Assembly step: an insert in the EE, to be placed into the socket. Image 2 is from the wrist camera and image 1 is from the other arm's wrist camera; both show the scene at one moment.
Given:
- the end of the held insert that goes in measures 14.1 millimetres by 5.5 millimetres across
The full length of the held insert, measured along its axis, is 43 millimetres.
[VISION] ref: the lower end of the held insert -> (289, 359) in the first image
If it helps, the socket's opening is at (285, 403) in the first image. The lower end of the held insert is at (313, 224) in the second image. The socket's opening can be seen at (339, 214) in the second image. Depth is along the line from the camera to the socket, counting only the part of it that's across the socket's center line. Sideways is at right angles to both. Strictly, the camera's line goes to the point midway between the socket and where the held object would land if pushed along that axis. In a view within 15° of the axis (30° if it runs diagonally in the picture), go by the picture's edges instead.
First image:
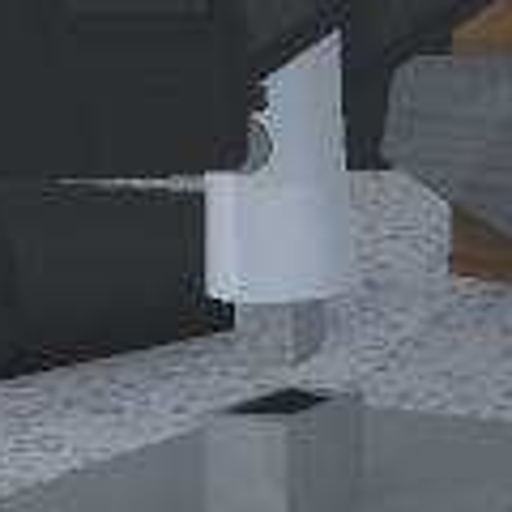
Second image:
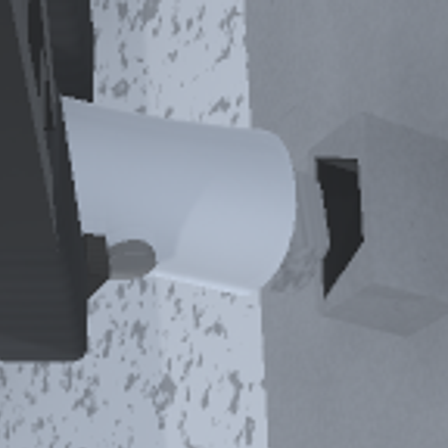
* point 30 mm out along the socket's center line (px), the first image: (285, 128)
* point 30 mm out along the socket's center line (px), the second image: (105, 144)
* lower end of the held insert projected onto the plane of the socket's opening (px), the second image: (354, 236)
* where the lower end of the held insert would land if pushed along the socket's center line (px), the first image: (289, 410)

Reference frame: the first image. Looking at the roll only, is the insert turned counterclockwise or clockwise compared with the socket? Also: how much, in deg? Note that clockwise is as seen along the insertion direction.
counterclockwise, 3°

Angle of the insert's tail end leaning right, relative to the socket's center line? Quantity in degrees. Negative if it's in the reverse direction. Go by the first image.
-4

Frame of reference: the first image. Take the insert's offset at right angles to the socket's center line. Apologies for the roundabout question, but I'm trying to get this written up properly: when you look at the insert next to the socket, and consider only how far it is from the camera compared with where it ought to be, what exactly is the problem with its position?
It's too close to the camera

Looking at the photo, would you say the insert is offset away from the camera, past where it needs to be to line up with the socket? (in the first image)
No

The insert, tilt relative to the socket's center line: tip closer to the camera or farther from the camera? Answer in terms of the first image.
farther
